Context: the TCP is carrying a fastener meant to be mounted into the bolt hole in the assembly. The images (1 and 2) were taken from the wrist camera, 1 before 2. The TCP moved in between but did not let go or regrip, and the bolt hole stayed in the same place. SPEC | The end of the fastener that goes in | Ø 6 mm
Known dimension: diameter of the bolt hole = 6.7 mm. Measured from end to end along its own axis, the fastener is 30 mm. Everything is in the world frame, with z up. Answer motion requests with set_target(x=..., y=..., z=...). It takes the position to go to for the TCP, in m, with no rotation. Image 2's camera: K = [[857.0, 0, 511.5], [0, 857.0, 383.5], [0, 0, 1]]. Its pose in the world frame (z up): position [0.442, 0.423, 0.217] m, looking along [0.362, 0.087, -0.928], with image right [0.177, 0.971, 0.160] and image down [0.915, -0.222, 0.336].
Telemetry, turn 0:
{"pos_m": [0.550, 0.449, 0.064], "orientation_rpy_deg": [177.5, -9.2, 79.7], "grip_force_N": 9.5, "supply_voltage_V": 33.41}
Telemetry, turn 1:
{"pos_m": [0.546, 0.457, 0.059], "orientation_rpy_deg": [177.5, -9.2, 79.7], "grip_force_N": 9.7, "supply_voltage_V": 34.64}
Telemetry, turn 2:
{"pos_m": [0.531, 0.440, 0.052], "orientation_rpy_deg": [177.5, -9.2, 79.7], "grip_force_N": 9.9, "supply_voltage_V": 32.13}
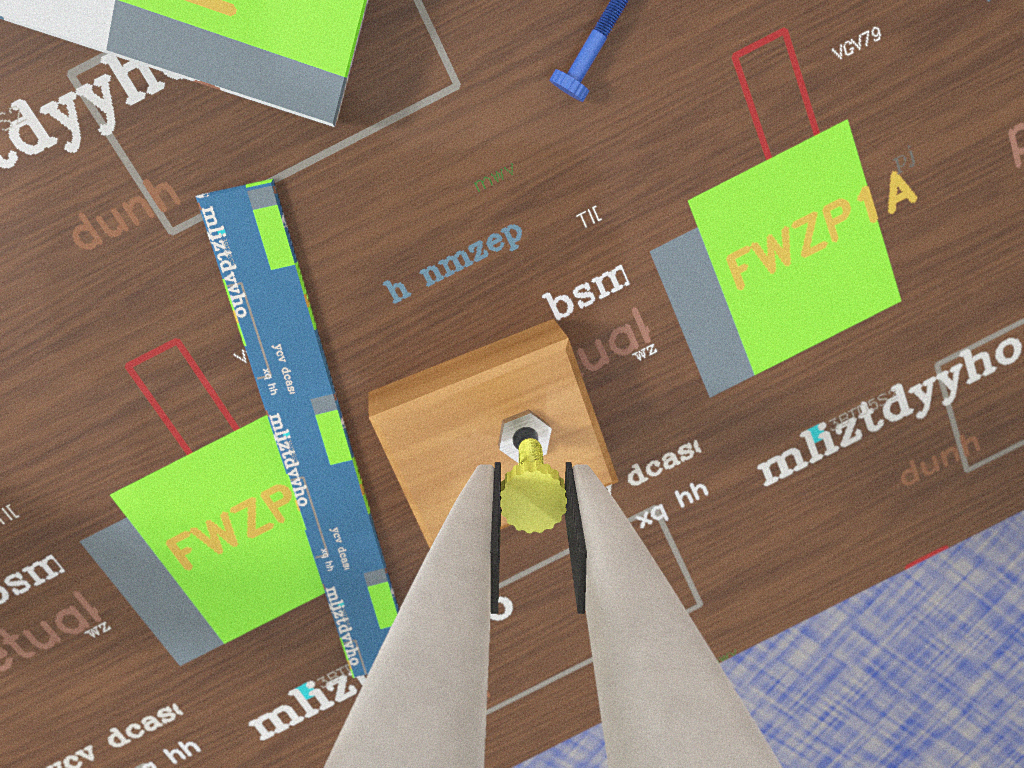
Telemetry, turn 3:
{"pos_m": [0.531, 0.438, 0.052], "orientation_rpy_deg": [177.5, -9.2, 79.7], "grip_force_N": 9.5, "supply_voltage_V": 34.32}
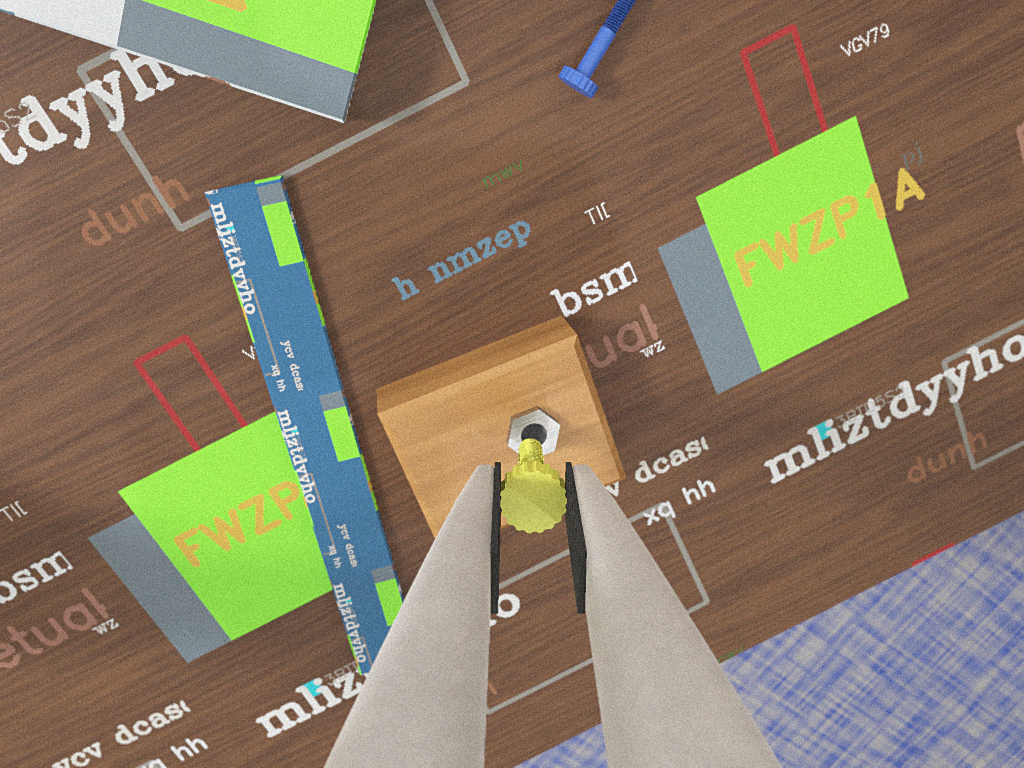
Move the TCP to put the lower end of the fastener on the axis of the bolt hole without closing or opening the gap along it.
set_target(x=0.531, y=0.440, z=0.052)
